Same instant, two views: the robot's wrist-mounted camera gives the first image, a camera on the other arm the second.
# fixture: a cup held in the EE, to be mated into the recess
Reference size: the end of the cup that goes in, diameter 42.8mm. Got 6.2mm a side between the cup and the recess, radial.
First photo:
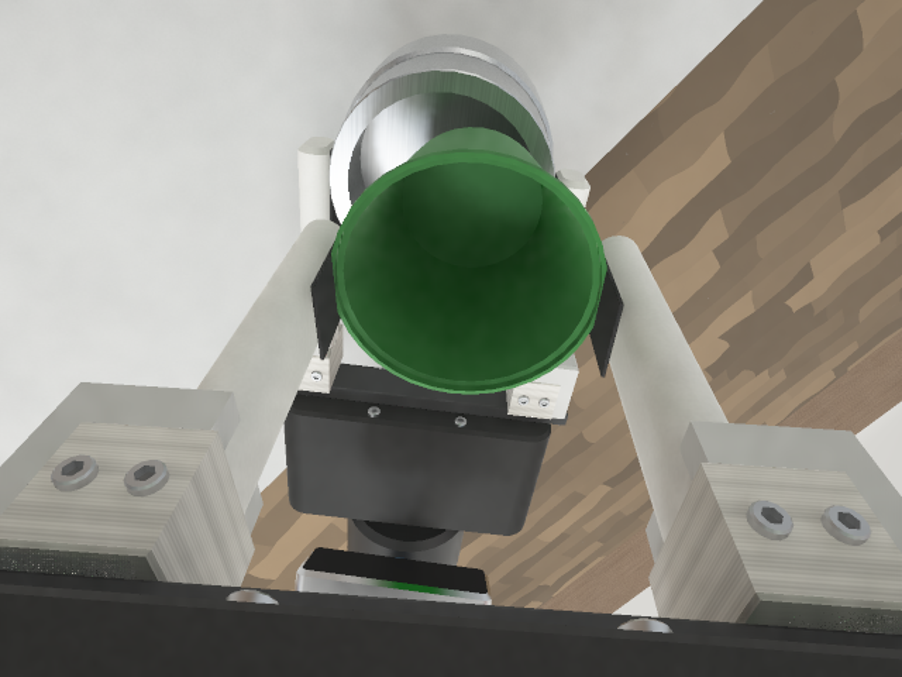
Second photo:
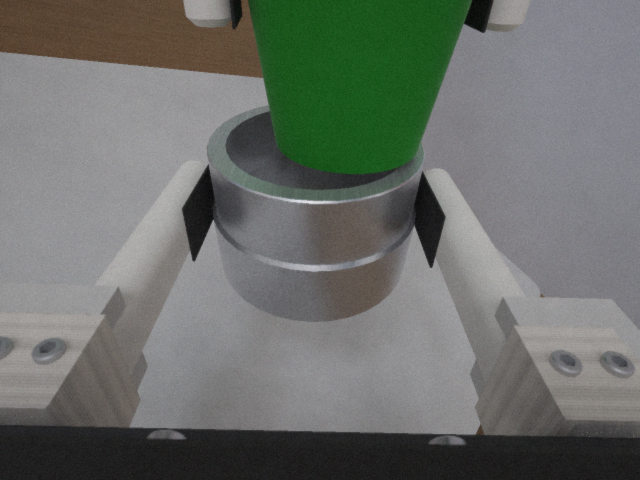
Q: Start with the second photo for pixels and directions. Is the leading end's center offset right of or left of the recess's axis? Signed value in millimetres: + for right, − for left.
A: 9.2

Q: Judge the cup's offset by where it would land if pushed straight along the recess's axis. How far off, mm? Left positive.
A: -9.2 mm

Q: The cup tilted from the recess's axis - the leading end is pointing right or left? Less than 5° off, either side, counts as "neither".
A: neither

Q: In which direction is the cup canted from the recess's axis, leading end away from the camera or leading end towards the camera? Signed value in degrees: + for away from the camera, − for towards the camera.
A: -2

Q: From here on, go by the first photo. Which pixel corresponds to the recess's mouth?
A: (441, 193)

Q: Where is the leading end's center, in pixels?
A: (471, 203)

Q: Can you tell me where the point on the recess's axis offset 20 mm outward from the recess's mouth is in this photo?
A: (436, 223)

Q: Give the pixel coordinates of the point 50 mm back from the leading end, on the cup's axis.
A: (466, 290)

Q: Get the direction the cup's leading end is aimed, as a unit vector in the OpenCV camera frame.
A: [0.05, -0.58, 0.81]

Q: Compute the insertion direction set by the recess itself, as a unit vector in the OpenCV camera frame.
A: [0.05, -0.61, 0.79]

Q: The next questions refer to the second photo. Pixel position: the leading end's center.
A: (346, 139)

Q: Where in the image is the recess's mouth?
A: (316, 140)

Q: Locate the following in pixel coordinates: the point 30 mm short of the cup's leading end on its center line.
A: (354, 28)

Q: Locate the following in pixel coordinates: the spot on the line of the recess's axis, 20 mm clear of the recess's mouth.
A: (318, 73)

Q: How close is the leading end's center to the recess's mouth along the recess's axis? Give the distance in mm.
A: 1.4 mm

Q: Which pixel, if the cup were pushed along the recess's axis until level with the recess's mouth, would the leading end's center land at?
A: (346, 143)

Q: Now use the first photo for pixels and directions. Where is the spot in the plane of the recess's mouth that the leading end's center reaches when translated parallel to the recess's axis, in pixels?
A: (471, 201)

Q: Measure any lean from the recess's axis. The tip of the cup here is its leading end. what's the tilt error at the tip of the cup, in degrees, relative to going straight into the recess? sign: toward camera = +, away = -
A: -2°

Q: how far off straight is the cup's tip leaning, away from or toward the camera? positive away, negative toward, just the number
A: +2°

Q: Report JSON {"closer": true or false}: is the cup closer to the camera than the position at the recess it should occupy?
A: {"closer": false}

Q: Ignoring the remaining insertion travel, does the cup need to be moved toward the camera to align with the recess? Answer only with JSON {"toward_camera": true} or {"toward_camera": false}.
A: {"toward_camera": true}
